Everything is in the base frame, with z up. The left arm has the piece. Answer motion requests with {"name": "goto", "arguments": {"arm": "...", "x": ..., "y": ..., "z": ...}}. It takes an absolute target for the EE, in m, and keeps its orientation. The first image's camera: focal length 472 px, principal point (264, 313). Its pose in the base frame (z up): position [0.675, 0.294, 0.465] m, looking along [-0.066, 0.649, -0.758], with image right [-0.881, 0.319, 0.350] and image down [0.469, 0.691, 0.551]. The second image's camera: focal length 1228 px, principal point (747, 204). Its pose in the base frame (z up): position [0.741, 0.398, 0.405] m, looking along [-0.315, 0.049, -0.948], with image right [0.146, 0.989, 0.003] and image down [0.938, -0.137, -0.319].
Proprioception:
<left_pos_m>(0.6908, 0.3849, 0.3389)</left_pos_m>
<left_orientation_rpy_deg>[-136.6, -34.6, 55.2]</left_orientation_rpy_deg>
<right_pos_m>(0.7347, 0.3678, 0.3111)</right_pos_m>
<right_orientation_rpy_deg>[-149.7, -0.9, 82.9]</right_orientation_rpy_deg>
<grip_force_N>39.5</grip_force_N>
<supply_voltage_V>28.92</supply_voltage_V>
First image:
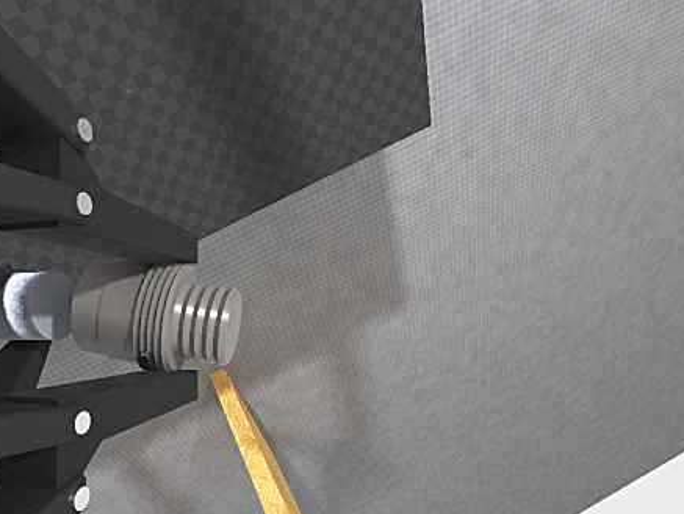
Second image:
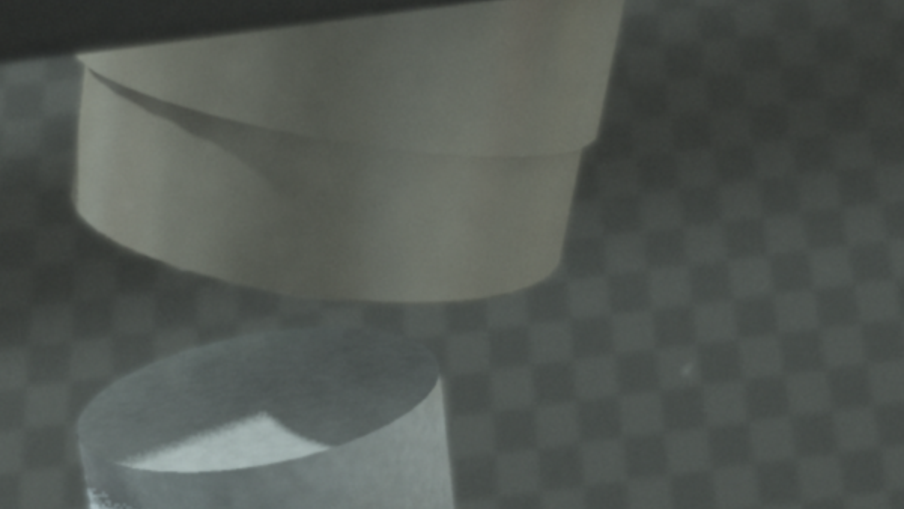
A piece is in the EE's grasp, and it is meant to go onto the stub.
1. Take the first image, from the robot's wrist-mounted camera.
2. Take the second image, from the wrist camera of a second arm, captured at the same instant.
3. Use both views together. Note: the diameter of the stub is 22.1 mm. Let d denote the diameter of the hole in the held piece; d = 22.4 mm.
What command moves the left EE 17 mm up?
{"name": "goto", "arguments": {"arm": "left", "x": 0.6908, "y": 0.3849, "z": 0.3559}}
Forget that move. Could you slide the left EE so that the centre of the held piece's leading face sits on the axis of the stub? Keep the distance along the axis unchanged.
{"name": "goto", "arguments": {"arm": "left", "x": 0.6929, "y": 0.3806, "z": 0.3427}}
